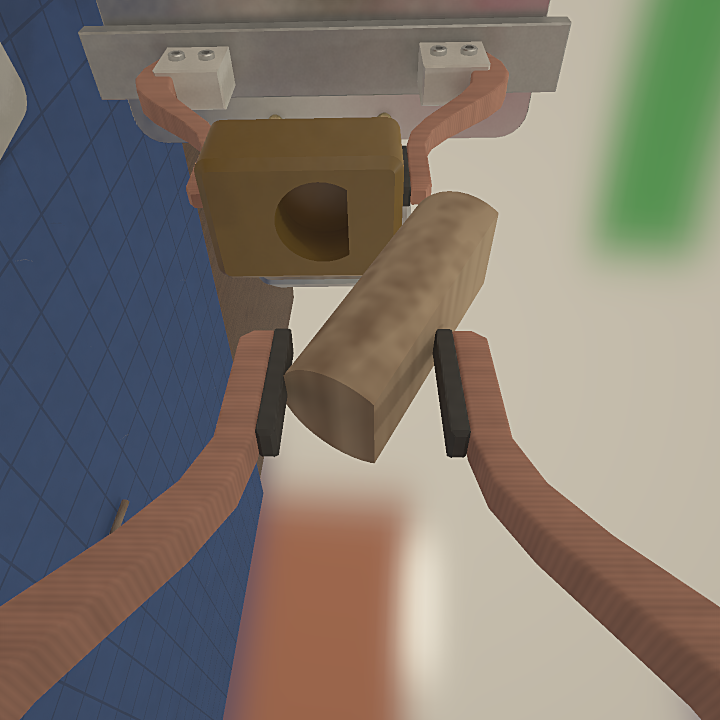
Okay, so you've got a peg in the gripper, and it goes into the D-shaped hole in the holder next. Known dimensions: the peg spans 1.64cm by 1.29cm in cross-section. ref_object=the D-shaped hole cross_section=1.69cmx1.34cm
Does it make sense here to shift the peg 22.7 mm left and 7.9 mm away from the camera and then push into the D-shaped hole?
Not yet. Swing the peg's tail end 30° right and 4° towards the camera, pivoting on its tip. Then make that move, and push it straight in.

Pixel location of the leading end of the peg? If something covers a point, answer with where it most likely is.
[461, 240]

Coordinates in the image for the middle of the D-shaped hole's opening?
[321, 224]

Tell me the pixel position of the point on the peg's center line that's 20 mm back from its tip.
[398, 331]

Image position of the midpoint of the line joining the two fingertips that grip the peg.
[363, 340]

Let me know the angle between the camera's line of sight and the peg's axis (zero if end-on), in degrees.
44

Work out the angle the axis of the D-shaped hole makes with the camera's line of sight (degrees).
34

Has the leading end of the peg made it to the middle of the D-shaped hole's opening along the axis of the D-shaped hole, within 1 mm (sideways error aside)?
no

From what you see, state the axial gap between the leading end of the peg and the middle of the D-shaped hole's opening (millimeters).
17.9

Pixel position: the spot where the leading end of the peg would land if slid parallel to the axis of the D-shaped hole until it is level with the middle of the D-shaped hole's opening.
[448, 177]

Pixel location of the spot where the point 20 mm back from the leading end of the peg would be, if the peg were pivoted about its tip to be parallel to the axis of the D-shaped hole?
[479, 336]
